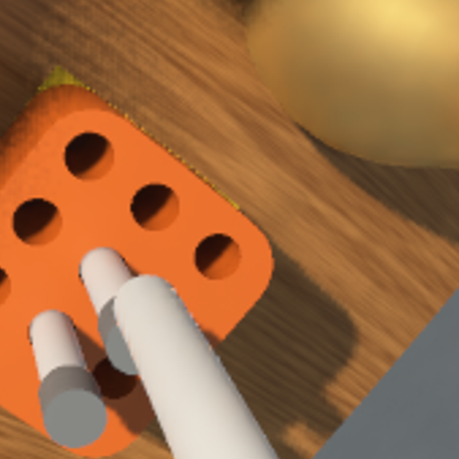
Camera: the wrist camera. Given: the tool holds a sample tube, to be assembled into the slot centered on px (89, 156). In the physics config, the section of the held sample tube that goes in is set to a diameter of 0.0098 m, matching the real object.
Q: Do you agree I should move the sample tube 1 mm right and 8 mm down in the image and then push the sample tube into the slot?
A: No. That move goes the wrong way. Move the sample tube 1 mm right and 8 mm up in the image. Then slide it straight in.
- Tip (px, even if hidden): (145, 304)
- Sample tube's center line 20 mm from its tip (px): (171, 354)
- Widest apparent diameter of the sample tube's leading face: 60 px
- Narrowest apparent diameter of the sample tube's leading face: 56 px

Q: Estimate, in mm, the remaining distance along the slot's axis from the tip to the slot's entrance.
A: Can't tell exactly when looking along the axis: probably 62 to 86 mm. A side view would help.
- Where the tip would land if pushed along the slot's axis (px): (82, 192)
